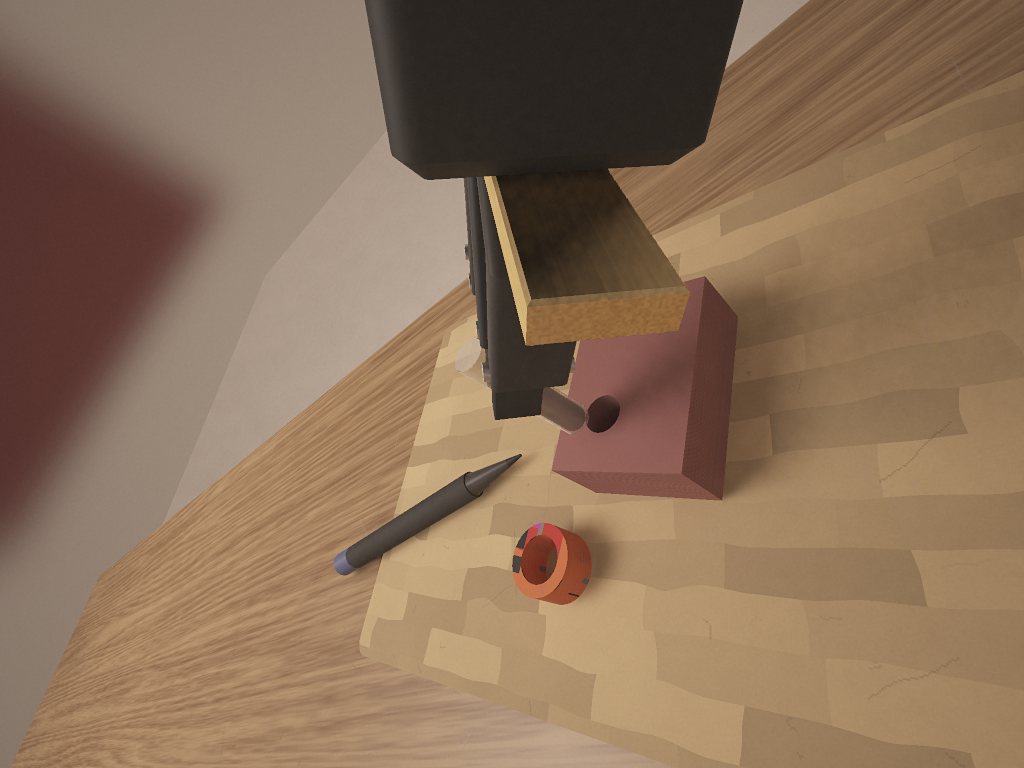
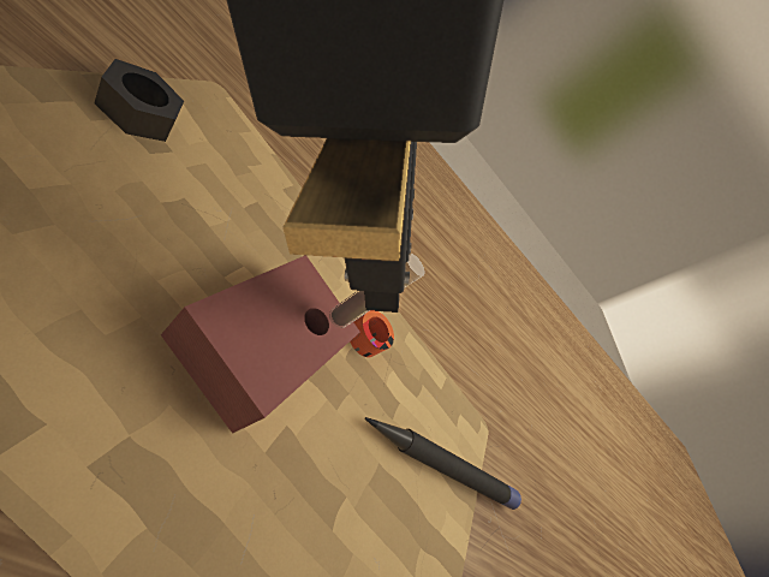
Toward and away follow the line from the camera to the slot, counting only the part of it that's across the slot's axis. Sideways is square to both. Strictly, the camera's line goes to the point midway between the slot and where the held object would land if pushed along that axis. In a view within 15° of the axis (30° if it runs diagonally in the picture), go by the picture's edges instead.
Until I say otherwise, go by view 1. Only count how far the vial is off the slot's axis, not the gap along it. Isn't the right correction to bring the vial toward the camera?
Yes
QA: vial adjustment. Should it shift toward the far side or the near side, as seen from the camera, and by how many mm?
Near side, 1.3 mm
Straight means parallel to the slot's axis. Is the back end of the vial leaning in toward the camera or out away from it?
toward
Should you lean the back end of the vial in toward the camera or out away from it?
away
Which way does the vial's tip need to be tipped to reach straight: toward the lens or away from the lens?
Toward the lens, by 2°.
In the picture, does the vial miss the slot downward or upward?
It misses downward in the picture.
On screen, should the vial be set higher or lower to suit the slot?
higher
